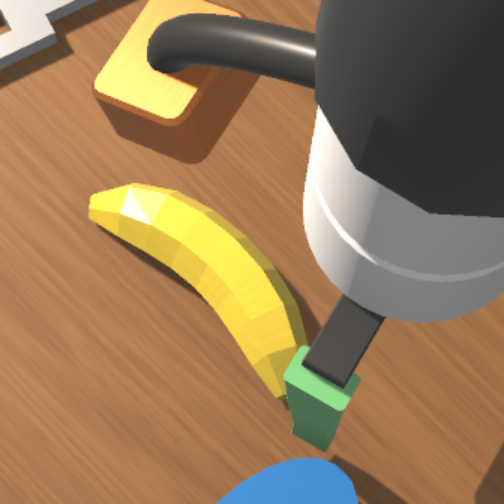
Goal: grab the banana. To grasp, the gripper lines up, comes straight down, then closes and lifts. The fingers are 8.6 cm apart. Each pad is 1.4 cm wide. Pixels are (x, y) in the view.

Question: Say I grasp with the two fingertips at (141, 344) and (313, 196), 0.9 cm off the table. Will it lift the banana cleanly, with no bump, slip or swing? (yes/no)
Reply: yes
